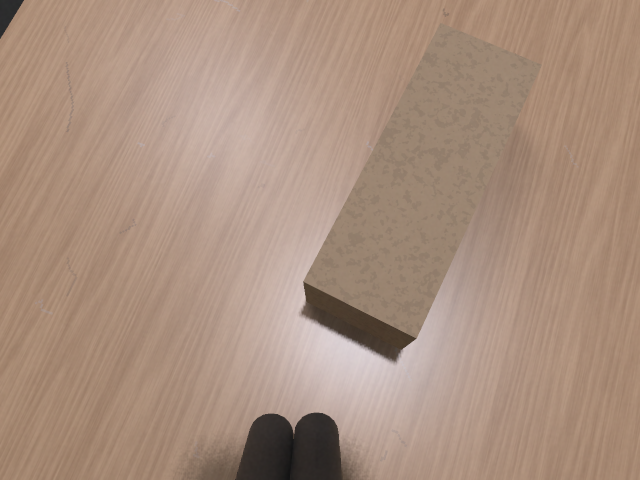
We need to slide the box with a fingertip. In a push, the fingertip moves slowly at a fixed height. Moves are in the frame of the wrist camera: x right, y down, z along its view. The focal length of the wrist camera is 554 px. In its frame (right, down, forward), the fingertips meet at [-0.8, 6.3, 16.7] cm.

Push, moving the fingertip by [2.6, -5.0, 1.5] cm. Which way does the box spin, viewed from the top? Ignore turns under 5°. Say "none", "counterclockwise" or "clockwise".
none

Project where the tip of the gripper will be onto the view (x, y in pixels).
[374, 277]

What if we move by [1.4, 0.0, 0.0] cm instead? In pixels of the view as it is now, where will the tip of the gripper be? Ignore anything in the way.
[339, 448]

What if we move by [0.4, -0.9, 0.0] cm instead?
[309, 418]
